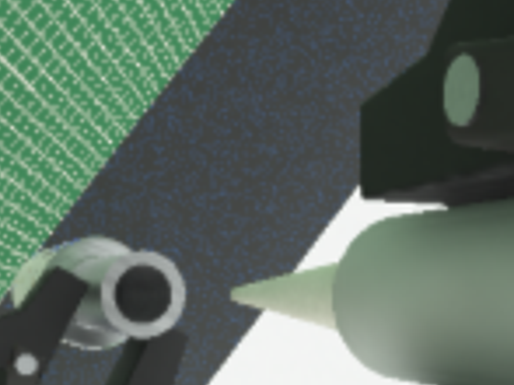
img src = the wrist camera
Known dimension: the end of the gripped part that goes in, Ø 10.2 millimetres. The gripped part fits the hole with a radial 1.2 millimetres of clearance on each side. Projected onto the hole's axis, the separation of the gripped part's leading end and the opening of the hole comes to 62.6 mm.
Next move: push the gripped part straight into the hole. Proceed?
Yes. It's lined up and straight, so slide it straight in.
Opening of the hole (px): (143, 294)
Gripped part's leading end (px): (236, 294)
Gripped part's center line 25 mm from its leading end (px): (297, 295)
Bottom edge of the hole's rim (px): (143, 324)
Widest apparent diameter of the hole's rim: 60 px
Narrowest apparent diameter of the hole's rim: 58 px
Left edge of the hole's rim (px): (113, 294)
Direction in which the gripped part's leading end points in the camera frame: [-0.28, -0.01, 0.96]
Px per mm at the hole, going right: 4.6
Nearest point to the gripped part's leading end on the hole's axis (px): (233, 296)
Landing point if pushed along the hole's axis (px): (145, 292)
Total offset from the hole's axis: 0.6 mm
